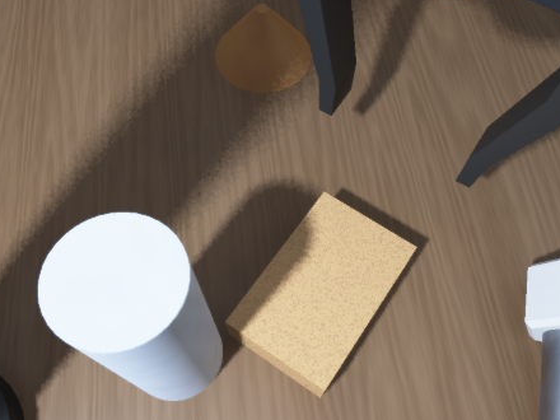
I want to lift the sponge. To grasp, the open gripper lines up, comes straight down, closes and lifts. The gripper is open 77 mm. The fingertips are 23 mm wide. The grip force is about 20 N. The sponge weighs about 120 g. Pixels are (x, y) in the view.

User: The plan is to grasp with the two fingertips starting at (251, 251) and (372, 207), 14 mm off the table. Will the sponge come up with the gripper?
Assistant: No
